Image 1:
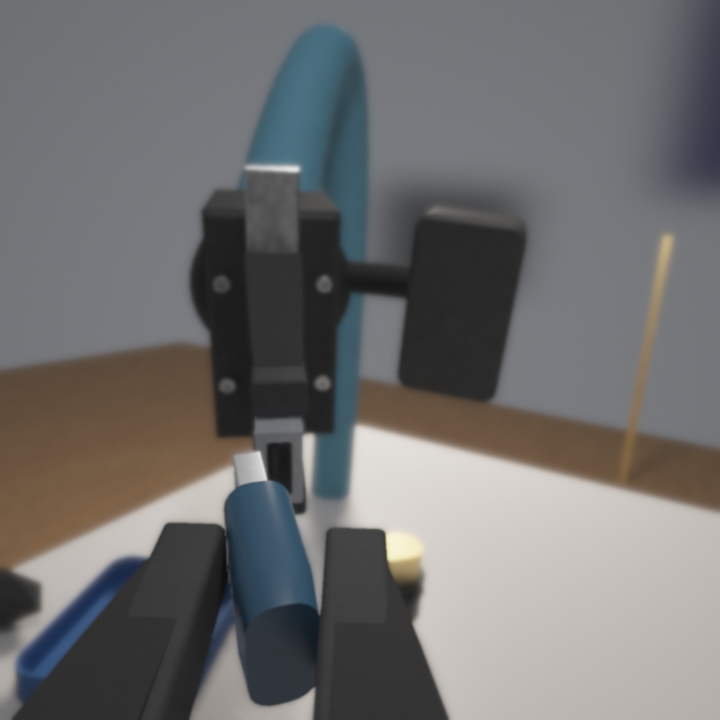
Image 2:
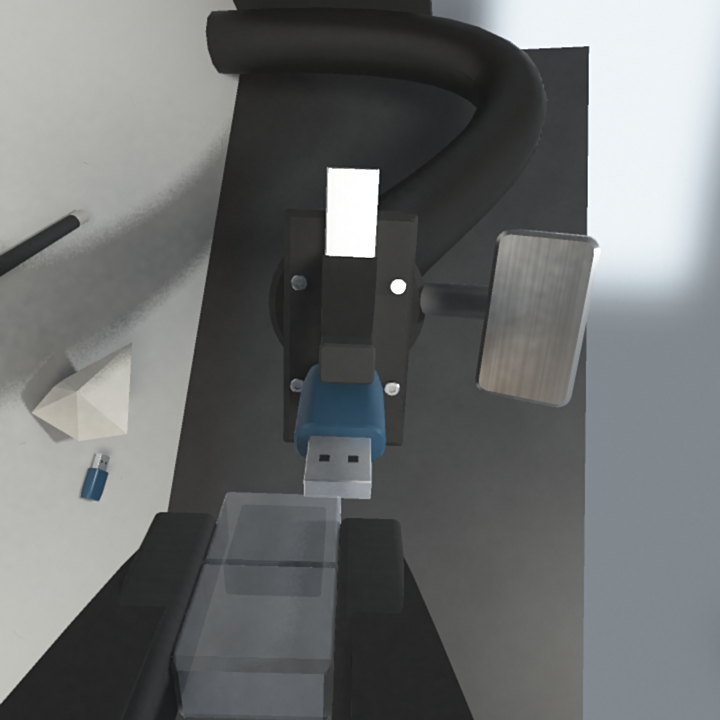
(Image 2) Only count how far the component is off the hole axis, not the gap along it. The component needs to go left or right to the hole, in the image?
Left
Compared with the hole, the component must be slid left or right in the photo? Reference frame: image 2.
Left
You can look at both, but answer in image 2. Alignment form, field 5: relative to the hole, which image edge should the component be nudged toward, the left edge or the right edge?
Left edge
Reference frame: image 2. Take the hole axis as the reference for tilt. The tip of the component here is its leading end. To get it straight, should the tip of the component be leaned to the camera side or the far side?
Lean it 8° to the camera side.
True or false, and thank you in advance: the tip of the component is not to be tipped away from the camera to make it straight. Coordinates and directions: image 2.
True
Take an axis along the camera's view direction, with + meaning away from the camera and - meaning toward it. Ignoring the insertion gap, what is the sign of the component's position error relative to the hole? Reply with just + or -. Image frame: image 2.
+
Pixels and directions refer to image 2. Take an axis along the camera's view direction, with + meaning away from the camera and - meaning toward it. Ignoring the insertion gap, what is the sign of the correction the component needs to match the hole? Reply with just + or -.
-
